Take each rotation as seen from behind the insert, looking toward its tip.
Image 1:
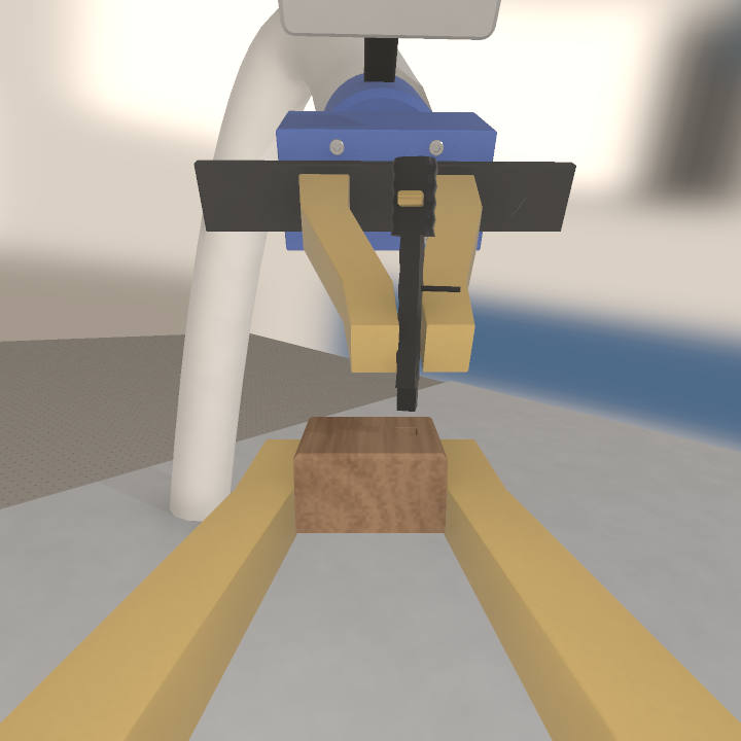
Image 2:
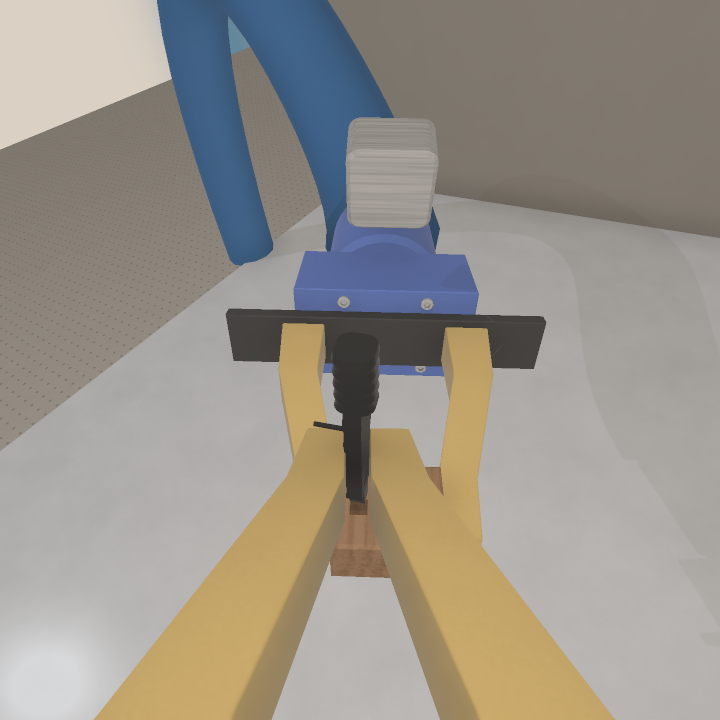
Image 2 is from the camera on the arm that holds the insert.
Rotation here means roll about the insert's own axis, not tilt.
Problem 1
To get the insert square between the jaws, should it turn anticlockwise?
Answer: Yes
